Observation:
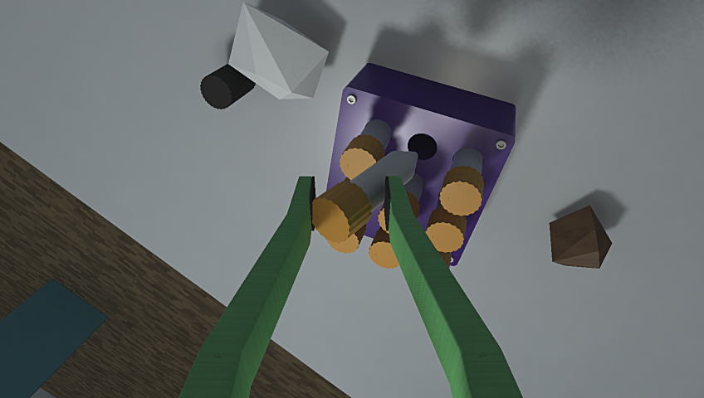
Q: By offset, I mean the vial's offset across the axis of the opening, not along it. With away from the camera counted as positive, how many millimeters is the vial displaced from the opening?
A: -8.9 mm

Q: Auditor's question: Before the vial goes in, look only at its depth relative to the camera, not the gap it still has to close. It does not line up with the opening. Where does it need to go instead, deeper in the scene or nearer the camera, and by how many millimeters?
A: Deeper in the scene, 8.9 mm

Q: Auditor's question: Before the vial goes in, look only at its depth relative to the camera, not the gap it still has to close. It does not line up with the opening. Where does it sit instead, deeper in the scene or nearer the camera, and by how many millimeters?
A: Nearer the camera, 8.9 mm

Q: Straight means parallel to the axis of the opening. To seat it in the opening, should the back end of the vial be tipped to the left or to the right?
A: right

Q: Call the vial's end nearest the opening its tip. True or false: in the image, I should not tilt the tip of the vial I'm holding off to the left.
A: False
